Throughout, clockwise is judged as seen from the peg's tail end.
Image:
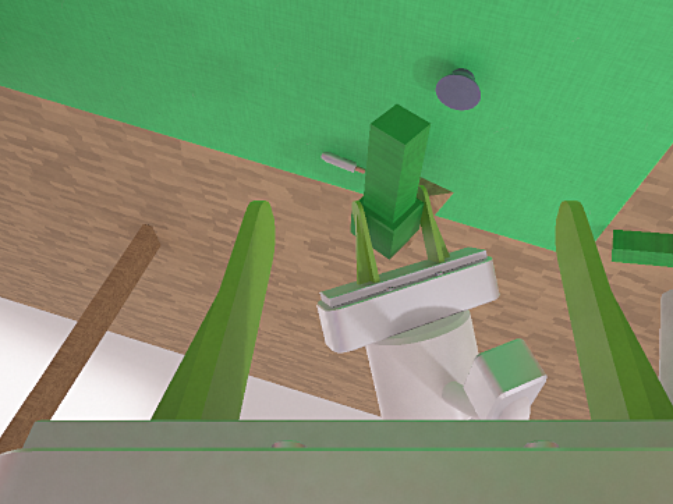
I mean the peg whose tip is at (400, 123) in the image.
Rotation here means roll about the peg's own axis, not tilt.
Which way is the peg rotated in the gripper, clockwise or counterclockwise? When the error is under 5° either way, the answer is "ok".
Clockwise
